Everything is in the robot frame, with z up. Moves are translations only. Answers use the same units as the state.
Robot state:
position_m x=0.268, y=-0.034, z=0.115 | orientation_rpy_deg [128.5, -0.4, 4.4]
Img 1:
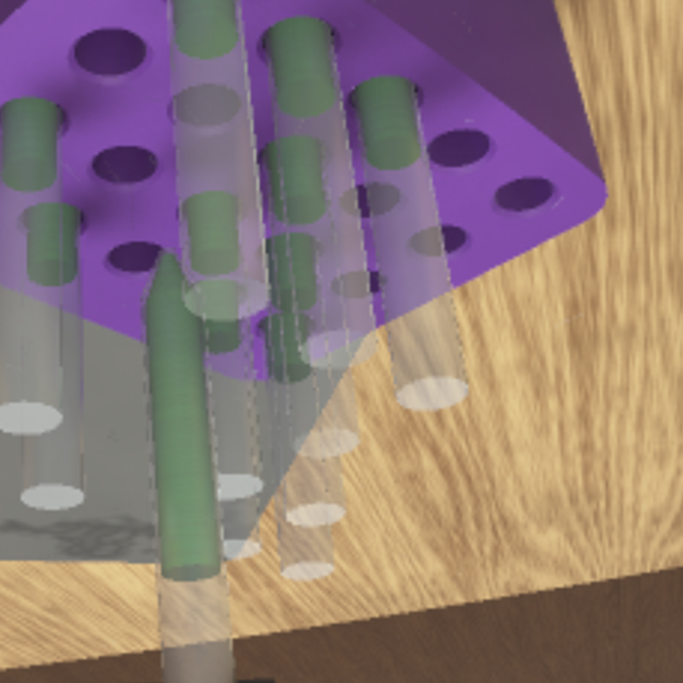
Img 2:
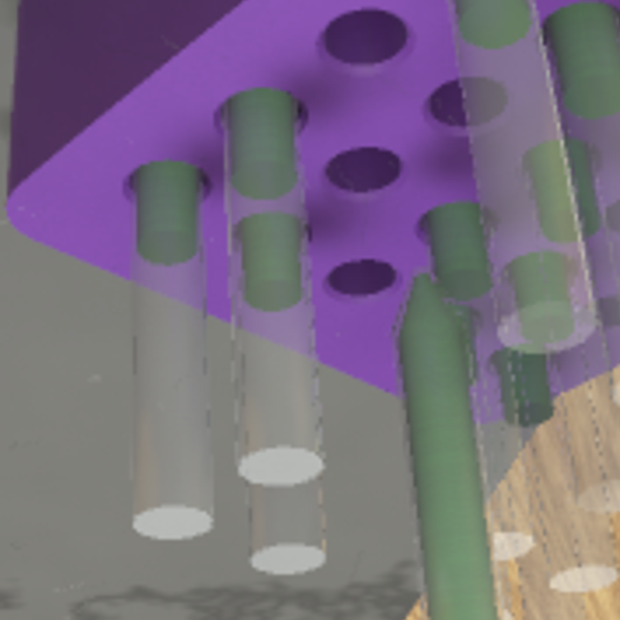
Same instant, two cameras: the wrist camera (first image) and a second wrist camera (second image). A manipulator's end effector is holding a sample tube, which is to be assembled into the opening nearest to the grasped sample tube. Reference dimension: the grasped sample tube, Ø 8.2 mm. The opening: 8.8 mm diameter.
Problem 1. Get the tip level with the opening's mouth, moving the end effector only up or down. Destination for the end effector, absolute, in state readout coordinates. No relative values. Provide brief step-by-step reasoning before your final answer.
Now at x=0.268, y=-0.034, z=0.115
Move by x=0.000, y=0.000, z=-0.014
x: 0.268 + 0.000 = 0.268
y: -0.034 + 0.000 = -0.034
z: 0.115 - 0.014 = 0.101
=> x=0.268, y=-0.034, z=0.101
